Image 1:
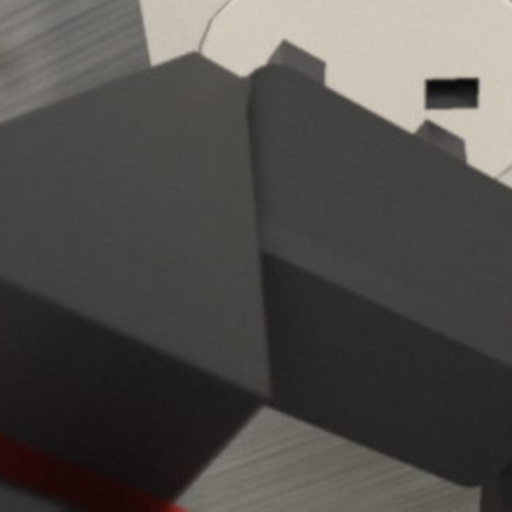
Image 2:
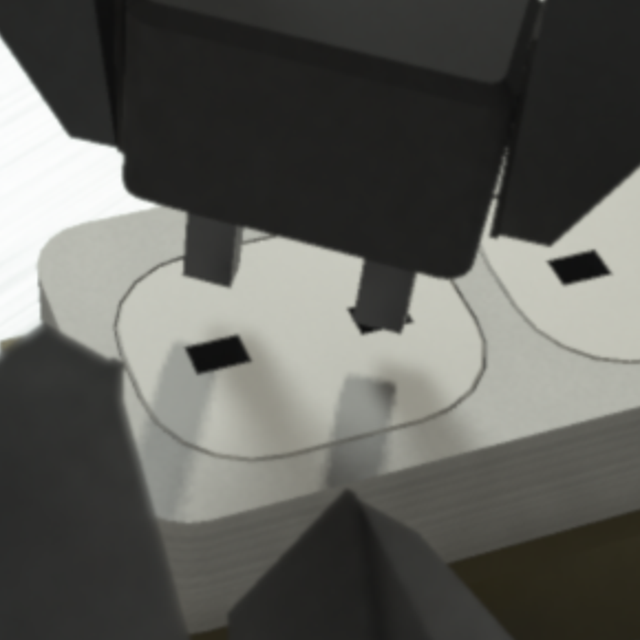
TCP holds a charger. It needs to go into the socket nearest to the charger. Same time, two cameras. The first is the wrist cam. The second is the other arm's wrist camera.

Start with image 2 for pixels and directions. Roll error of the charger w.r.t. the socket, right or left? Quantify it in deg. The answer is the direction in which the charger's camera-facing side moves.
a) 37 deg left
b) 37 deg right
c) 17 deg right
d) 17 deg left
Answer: a
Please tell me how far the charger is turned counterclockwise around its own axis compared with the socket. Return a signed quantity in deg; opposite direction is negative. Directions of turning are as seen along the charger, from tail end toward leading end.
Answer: -37
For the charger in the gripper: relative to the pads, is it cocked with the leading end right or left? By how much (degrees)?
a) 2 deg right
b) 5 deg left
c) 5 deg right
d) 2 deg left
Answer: d
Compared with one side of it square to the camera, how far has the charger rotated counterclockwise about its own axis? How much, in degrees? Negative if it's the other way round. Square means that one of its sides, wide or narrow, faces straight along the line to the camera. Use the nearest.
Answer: -9
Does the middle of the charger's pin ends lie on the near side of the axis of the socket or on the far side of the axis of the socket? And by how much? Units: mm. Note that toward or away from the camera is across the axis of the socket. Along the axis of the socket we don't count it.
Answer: Far side, 2.2 mm
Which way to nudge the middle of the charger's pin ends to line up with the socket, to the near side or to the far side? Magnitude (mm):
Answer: Near side, 2.2 mm
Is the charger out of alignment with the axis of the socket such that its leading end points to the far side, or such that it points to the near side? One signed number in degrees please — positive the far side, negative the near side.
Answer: +2
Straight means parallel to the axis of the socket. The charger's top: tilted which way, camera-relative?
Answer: Toward the camera.
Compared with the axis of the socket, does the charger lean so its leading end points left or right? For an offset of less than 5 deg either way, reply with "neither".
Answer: neither
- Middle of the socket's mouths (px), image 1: (370, 96)
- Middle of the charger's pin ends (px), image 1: (368, 99)
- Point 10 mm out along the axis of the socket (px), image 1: (370, 138)
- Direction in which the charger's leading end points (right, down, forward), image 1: [-0.03, -0.60, 0.80]
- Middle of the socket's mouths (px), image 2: (300, 334)
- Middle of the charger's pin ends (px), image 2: (294, 296)
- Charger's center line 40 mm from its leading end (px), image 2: (331, 43)
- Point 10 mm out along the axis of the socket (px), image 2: (305, 278)
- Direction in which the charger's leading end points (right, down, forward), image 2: [-0.05, 0.64, 0.77]
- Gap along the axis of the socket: 4.5 mm
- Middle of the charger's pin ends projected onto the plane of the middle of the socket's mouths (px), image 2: (292, 321)
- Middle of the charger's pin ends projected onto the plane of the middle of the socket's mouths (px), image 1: (368, 80)
